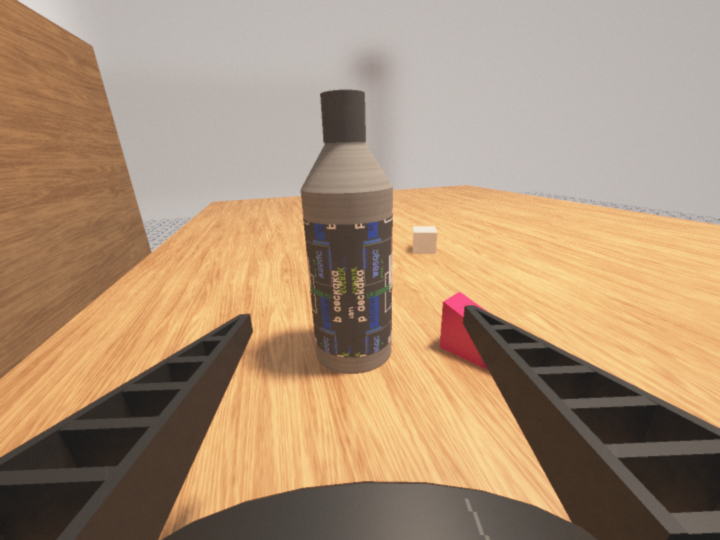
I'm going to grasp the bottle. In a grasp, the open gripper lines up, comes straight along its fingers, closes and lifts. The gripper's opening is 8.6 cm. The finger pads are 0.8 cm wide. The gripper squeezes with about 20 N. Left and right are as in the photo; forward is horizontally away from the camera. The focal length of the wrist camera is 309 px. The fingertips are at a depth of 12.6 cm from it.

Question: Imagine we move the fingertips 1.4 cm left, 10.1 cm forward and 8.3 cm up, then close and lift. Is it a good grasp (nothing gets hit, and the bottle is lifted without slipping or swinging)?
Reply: No.

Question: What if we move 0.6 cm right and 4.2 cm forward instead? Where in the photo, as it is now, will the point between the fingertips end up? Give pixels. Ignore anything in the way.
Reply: (370, 278)

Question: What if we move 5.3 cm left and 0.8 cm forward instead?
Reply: (236, 312)
